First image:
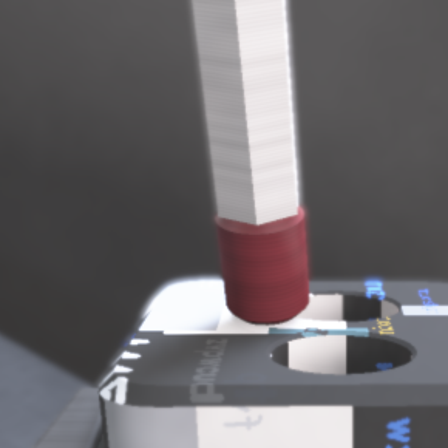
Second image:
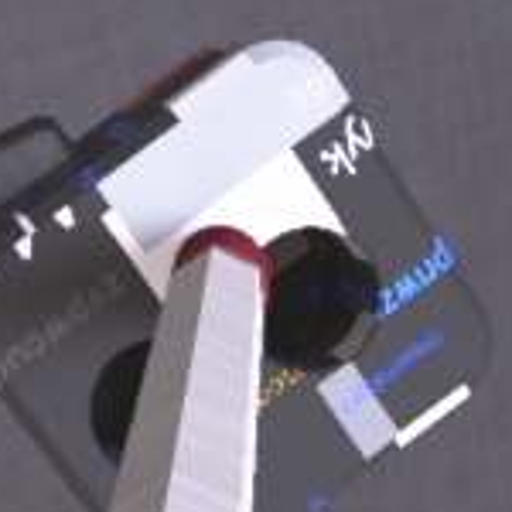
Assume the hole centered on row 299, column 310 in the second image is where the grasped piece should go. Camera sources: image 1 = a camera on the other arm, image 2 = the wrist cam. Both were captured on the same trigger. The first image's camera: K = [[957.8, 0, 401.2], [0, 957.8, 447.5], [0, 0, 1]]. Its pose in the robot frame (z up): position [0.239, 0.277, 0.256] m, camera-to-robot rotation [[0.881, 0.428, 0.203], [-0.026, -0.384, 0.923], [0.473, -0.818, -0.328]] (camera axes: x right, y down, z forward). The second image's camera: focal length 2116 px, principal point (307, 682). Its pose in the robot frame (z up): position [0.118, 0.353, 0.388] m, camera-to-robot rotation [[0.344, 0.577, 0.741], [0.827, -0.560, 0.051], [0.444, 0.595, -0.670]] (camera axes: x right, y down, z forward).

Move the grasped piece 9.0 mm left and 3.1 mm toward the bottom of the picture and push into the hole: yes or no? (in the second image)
No. That move goes the wrong way. Tilt the grasped piece's back end 13 degrees right and 6 degrees toward the top of the picture, pivoting on its leading end. Shift the grasped piece 9.0 mm right and 3.1 mm toward the bottom of the picture. Then slide it straight in.
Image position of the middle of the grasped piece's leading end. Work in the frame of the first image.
(268, 309)
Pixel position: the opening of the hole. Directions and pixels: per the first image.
(338, 305)
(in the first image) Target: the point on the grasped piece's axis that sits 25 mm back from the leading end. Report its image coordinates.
(246, 71)
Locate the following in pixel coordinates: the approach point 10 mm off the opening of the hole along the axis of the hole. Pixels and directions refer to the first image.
(337, 217)
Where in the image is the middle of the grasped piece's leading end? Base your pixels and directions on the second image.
(221, 270)
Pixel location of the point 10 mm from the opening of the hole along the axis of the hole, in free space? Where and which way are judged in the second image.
(337, 310)
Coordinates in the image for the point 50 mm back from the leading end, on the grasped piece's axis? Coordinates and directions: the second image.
(199, 409)
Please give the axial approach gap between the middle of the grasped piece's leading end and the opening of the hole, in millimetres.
1.0 mm
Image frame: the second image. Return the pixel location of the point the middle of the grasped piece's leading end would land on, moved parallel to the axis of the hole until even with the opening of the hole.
(218, 269)
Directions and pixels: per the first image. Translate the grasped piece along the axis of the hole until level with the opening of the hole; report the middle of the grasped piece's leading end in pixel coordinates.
(268, 318)
